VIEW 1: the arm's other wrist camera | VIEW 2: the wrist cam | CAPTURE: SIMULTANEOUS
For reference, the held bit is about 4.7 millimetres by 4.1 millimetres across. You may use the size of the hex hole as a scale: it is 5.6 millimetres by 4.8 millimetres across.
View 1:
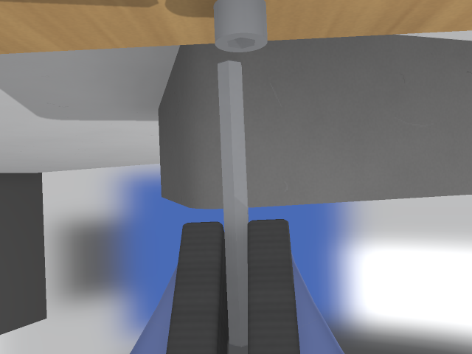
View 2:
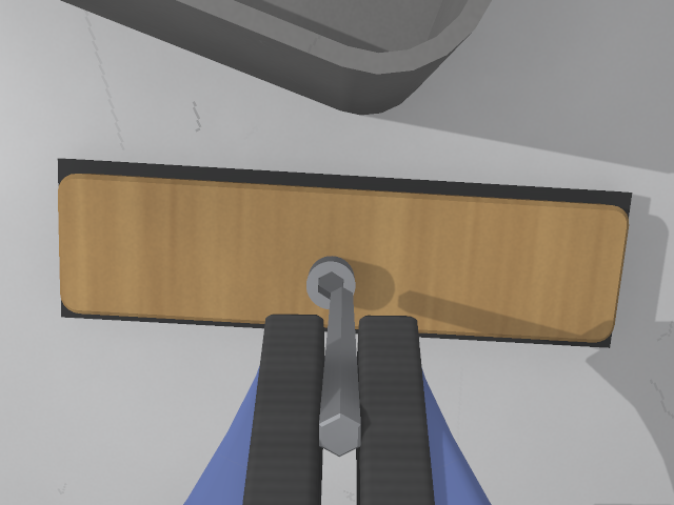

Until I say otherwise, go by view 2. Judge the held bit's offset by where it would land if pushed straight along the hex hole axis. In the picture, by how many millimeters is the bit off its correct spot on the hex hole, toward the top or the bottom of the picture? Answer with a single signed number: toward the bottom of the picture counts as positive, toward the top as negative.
+1.5 mm
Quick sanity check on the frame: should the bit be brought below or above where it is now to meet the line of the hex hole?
Above
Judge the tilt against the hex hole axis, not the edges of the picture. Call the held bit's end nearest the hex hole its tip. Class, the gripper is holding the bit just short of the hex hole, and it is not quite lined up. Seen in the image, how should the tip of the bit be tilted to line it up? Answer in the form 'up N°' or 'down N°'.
down 2°
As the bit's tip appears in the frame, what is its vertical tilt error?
Tip tilted up
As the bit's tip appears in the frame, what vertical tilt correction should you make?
Tip tilted down
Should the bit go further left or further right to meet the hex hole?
left
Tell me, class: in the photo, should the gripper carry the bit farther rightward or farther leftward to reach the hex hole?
It should carry it farther leftward.
